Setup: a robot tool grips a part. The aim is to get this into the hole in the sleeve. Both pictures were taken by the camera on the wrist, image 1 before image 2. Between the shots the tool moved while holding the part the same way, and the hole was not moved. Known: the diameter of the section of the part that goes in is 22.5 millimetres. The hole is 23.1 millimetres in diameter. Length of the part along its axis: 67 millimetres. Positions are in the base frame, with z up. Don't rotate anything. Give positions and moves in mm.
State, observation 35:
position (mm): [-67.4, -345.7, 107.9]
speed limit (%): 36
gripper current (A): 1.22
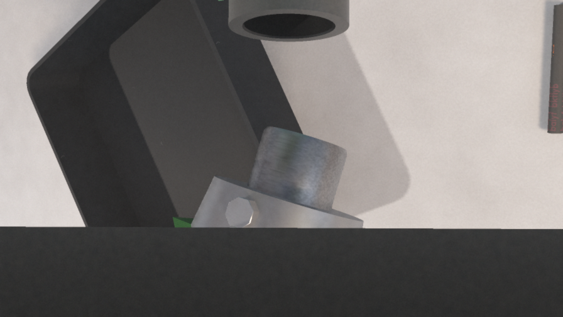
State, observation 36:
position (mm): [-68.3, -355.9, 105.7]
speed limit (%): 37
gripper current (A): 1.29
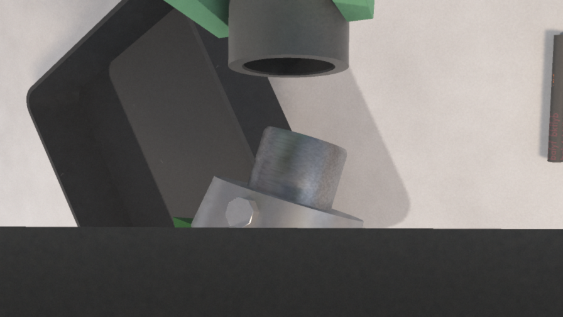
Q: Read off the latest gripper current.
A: 1.29 A
